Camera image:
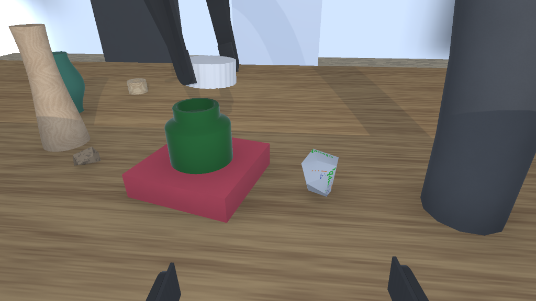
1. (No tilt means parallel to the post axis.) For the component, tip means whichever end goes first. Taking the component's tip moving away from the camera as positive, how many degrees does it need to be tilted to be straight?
2°
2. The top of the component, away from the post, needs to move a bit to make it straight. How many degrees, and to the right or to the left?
3° to the left
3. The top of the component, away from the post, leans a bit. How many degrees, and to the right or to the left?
3° to the right
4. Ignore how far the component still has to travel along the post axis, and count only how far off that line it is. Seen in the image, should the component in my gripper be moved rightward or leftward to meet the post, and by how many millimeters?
Leftward, 13.9 mm
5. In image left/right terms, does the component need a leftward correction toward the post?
Yes
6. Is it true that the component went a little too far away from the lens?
Yes
